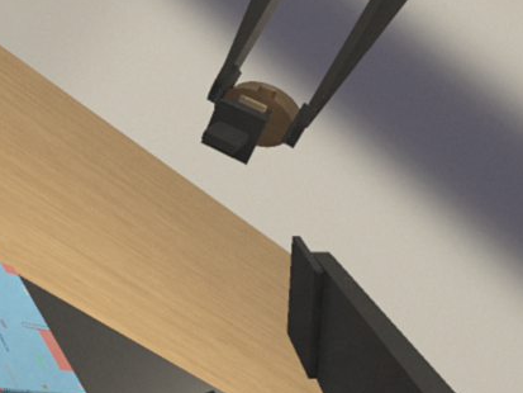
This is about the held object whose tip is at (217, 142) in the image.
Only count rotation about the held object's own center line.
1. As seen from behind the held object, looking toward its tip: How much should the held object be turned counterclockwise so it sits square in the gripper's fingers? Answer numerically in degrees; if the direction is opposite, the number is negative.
6
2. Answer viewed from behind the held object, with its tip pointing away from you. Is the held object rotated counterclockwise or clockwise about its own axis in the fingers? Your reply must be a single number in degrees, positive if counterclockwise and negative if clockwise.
-6
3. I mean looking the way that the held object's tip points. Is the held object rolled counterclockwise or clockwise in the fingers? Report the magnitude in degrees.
6° clockwise
